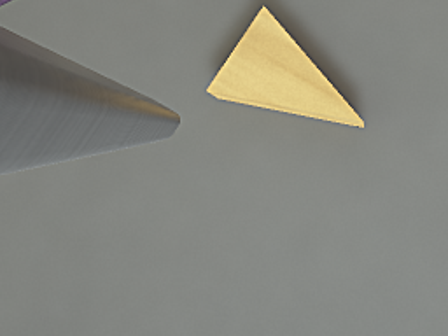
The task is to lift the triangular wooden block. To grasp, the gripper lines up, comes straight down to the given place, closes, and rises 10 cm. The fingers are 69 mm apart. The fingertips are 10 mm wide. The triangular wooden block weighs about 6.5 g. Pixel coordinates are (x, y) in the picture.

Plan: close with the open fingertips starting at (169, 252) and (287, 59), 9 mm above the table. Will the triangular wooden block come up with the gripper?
No
